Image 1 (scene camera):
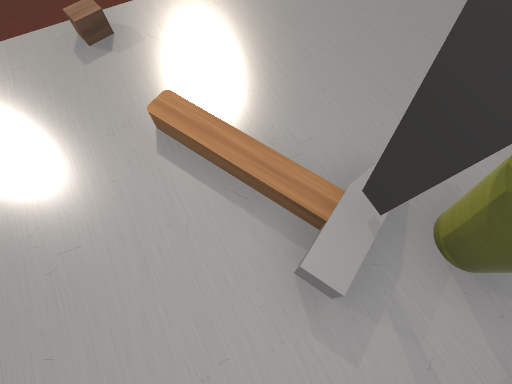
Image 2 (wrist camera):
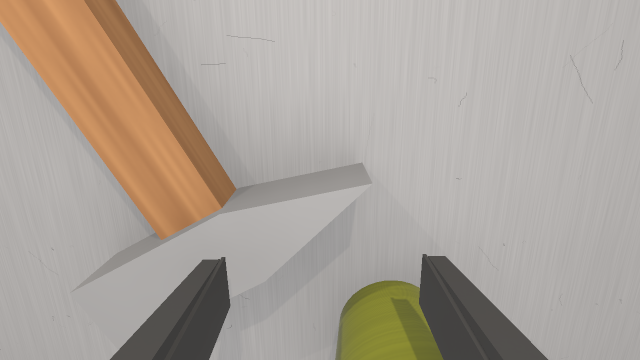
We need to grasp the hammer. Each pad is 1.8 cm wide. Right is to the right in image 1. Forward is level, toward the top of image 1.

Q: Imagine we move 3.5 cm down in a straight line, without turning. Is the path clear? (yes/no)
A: no
